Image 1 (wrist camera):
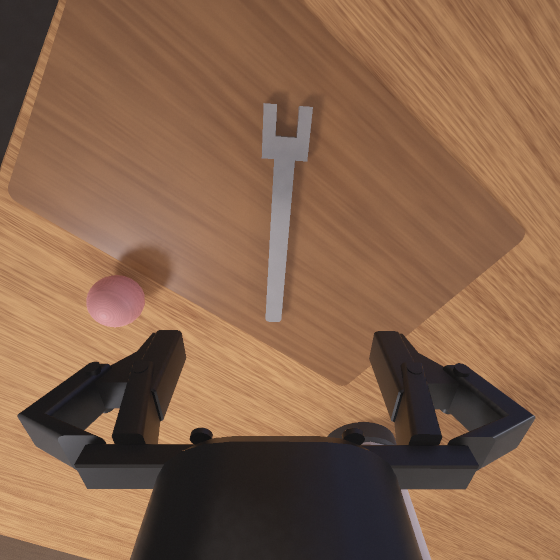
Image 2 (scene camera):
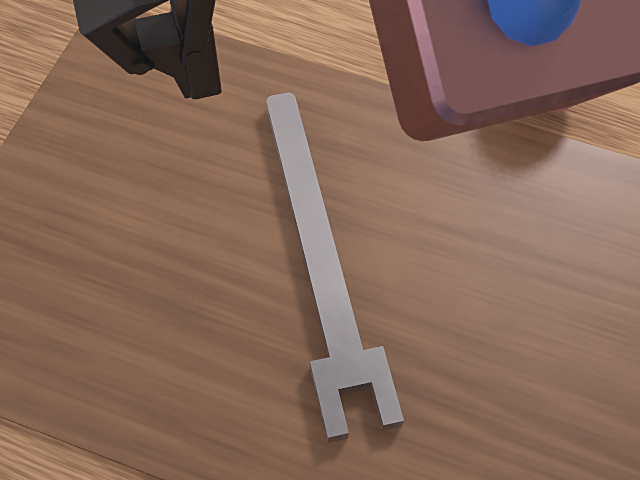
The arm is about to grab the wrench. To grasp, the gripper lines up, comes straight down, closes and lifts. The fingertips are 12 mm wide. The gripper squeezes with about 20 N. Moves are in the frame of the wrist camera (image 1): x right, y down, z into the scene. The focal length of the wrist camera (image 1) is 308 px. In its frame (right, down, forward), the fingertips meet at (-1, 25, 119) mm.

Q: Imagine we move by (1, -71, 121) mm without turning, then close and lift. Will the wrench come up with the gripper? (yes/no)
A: yes

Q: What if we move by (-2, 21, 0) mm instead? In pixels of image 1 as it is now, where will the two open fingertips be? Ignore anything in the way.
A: (179, 400) and (366, 400)

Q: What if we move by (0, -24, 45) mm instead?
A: (210, 282) and (346, 283)

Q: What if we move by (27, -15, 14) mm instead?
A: (257, 303) and (424, 304)

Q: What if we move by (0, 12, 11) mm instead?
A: (192, 367) and (363, 368)
